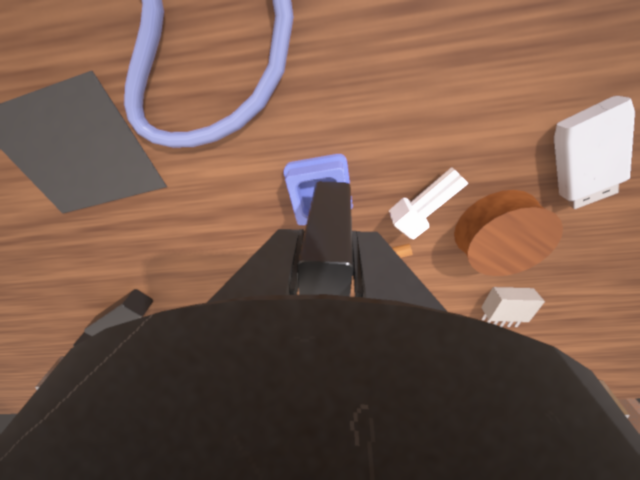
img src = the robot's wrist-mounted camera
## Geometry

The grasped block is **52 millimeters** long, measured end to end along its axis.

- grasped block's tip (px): [332, 197]
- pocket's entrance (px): [318, 199]
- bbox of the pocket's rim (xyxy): [295, 177, 341, 218]
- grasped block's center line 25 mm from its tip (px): [329, 229]
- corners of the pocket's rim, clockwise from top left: [295, 184], [335, 177], [341, 213], [303, 218]
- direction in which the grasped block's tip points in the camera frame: [0.08, -0.60, 0.80]
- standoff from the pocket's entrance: 5.8 mm
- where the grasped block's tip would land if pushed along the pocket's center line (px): [332, 191]
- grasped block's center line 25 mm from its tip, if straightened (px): [332, 229]

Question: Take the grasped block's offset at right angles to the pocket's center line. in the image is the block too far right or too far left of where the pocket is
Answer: too far right

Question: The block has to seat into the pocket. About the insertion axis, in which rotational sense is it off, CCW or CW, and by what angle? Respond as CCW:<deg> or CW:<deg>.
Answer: CW:11

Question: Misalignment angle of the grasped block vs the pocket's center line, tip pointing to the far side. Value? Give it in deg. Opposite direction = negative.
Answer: -1

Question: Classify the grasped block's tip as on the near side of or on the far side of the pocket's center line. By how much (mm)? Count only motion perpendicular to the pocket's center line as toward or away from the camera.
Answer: 3.8 mm to the near side
